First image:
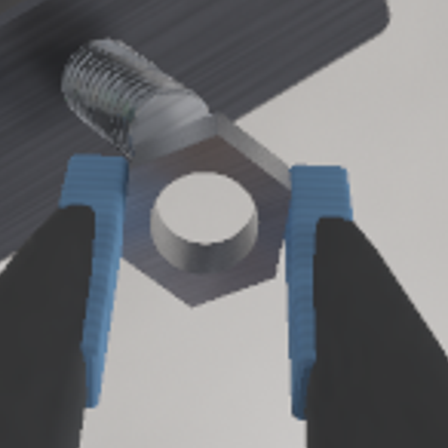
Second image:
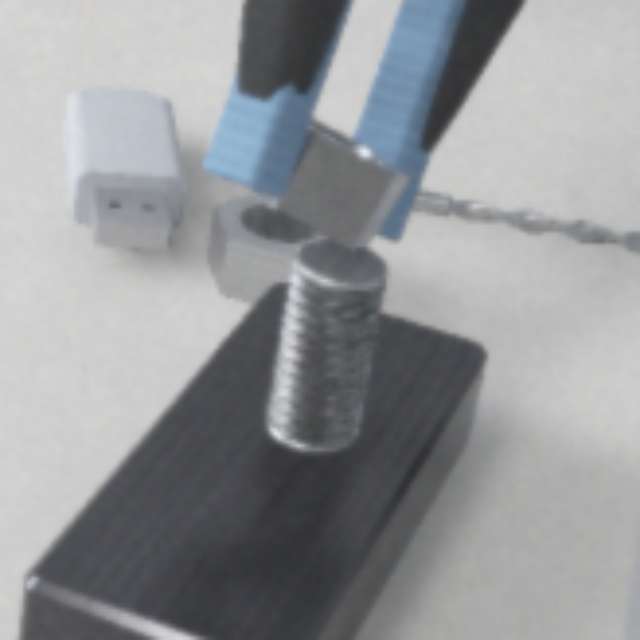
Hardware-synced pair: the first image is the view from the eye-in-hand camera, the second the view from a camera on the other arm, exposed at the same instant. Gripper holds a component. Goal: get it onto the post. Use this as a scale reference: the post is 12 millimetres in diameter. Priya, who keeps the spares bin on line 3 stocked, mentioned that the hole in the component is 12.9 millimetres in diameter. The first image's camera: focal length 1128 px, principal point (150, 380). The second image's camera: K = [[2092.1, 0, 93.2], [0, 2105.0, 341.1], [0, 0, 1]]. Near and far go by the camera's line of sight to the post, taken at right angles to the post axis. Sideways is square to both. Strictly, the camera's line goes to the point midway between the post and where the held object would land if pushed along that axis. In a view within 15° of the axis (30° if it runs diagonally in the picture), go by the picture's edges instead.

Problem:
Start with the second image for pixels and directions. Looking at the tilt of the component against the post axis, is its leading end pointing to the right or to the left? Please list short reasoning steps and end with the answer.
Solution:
Leading end at (293, 208)
10 mm back along its center line: (334, 136)
If it were straight, that would be at (305, 134)
The difference has a component of 28.5 px to the right
At about 8.35 px/mm, that's 28.5 / 8.35 = 3.4 mm
Its rear end leans asin(3.4 / 10) = 20° that way, so its leading end points to the left
Final answer: Left
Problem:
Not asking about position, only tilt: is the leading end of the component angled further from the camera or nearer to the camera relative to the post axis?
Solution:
Nearer
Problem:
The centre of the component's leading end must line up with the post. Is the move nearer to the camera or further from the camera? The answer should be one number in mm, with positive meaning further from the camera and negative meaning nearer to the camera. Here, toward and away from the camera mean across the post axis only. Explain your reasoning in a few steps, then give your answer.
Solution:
The second image: leading end at (293, 208), post at (342, 261)
The first image: leading end at (205, 196), post at (172, 135)
Let g be the gap along the axis, d the offset away from the second image's camera, and s the offset to the right in the second image
s ≈ -7.0 mm
In the second image it looks 5.2 mm out along the axis: 0.88 g + 0.47 d + 0.01 s = 5.2
In the first image it looks 3.4 mm across the axis (down is positive): 0.98 d - 0.2 s = 3.4
Solving: g = 4.9 mm, d = 2.0 mm
Final answer: -2.0
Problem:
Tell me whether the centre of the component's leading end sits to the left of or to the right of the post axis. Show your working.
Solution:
Leading end at (293, 208), post at (342, 261)
Gap along the axis ≈ 4.9 mm
Pushed straight on, it lands at (287, 243)
Its miss has a component of 57.2 px to the left
Scale that way ≈ 8.2 px/mm
Offset = 57.2 / 8.2 = 7.0 mm
Final answer: Left
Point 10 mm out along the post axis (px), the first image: (207, 162)
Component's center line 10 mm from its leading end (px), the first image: (204, 224)
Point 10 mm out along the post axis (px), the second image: (355, 188)
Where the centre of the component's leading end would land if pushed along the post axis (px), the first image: (189, 182)
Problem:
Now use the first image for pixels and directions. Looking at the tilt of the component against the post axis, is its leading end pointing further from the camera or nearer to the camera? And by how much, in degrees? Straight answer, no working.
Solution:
Further, 24°
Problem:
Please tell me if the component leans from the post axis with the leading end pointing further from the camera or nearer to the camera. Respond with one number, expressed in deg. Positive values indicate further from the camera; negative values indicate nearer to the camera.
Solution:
24
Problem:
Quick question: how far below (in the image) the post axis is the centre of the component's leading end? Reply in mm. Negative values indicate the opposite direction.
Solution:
3.3
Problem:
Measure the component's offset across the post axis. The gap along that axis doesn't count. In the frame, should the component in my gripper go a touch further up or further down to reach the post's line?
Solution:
up
